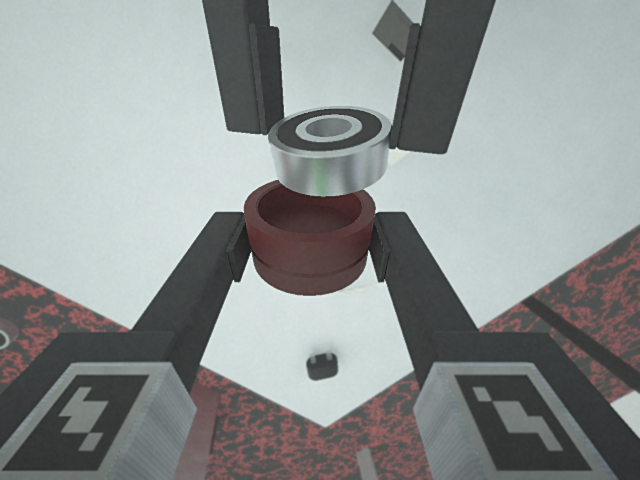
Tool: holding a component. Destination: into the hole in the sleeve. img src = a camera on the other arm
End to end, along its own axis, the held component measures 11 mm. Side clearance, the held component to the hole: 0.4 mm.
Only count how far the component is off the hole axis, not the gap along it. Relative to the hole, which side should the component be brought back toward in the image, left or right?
Left
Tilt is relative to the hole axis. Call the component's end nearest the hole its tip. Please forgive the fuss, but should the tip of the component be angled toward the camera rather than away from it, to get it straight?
Yes
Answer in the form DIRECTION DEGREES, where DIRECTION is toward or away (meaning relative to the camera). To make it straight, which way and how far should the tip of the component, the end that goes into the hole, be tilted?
toward 8
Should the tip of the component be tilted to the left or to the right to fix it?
The tip should be tilted to the left.
